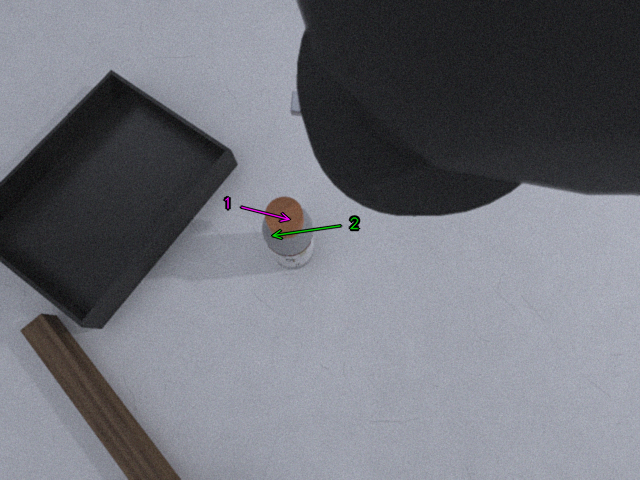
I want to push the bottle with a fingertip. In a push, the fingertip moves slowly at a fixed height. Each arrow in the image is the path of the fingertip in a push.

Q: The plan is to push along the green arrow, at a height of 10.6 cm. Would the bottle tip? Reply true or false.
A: true
